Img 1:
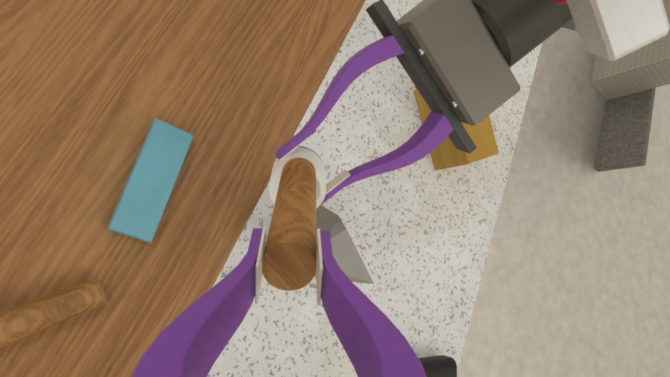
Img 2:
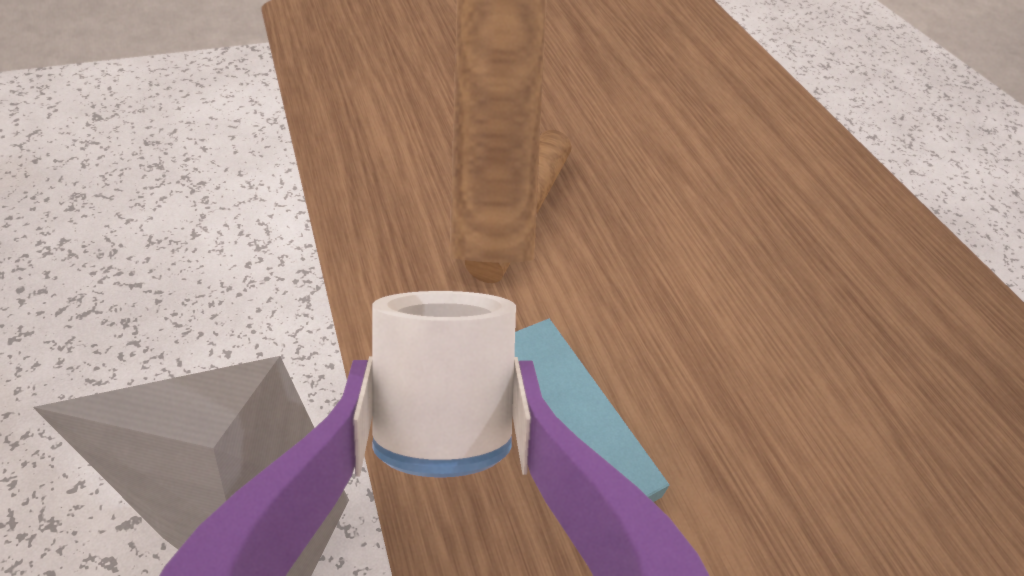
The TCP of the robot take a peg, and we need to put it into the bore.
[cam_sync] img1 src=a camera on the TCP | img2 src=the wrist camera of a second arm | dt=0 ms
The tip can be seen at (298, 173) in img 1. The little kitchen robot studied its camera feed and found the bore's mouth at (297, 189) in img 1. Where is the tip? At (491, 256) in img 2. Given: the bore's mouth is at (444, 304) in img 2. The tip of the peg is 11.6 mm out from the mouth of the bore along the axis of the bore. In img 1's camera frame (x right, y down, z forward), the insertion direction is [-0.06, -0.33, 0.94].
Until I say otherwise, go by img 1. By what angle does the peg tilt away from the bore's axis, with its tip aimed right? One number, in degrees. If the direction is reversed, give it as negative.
1

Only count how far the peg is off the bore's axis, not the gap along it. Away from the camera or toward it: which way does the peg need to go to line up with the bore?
away

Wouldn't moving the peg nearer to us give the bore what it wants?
No

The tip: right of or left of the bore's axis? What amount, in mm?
0 mm
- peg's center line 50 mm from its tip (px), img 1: (294, 214)
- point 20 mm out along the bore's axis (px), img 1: (296, 203)
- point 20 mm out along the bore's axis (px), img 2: (446, 210)
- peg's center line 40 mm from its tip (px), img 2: (499, 49)
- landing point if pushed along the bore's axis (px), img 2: (490, 313)
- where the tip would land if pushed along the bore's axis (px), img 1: (299, 166)
